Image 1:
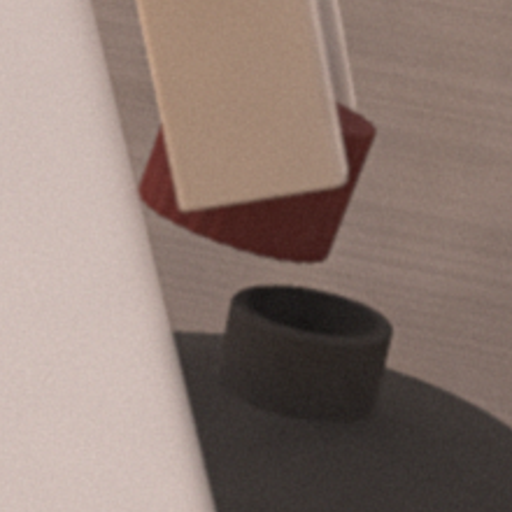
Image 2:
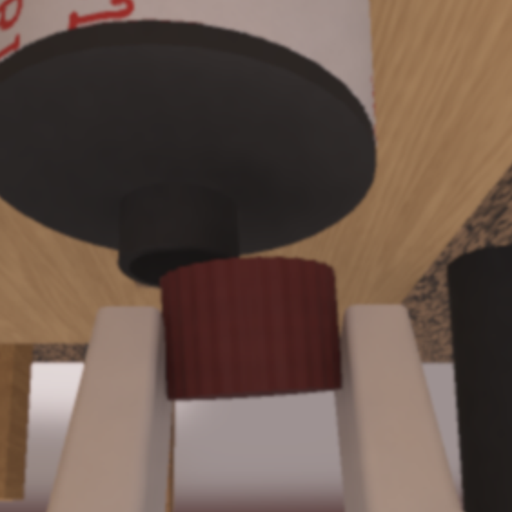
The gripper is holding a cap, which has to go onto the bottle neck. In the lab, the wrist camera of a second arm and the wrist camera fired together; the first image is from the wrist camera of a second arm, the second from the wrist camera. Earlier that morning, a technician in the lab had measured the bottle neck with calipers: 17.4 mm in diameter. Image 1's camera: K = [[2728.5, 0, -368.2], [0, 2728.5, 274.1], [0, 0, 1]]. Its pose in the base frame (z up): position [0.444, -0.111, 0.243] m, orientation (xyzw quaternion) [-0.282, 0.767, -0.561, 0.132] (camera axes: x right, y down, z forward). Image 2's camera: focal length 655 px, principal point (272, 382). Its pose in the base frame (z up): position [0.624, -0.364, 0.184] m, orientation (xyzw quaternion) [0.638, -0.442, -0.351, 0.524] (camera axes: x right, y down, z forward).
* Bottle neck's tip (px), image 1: (312, 312)
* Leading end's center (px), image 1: (231, 223)
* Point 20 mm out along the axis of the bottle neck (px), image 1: (349, 135)
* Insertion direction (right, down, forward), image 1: [-0.11, 0.93, 0.34]
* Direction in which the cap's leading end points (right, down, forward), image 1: [-0.27, 0.91, 0.32]
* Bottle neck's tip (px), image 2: (179, 270)
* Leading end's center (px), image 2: (247, 278)
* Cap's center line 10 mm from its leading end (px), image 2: (253, 355)
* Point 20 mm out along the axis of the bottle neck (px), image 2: (177, 406)
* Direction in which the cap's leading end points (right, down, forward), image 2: [-0.07, -1.00, 0.05]
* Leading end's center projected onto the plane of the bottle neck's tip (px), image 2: (247, 240)
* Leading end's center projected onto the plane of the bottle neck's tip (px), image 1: (223, 266)
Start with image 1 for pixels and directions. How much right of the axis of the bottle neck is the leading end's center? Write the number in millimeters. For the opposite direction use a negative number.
-10
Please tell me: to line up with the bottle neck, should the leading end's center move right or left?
Right
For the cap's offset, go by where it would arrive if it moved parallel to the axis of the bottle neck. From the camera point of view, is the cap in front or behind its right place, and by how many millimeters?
Behind, 10 mm
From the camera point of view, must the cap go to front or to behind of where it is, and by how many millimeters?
To front, 10 mm
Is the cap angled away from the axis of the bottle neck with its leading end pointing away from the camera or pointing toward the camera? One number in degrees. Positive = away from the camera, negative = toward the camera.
-3
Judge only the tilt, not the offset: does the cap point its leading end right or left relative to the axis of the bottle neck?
Left
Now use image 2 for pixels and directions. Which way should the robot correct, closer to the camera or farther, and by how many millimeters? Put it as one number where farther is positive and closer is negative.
+11 mm
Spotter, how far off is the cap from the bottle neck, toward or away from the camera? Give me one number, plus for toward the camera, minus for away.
+11 mm
